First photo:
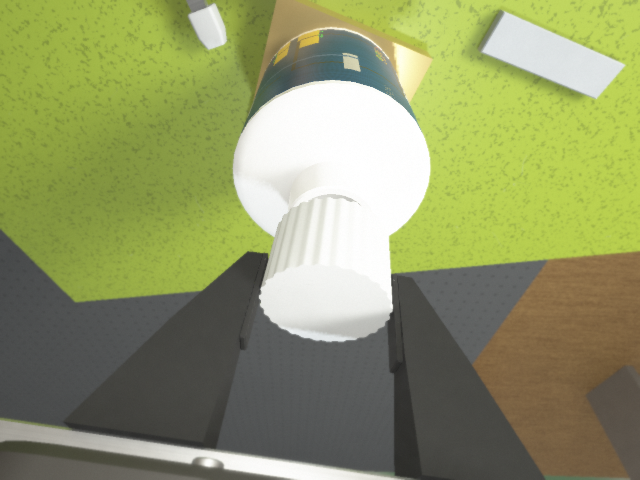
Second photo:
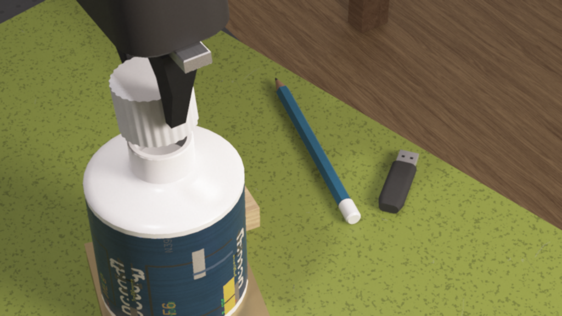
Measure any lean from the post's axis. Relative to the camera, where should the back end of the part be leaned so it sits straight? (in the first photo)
Toward the camera
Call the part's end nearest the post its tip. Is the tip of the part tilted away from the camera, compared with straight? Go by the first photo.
No
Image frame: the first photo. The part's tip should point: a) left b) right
a
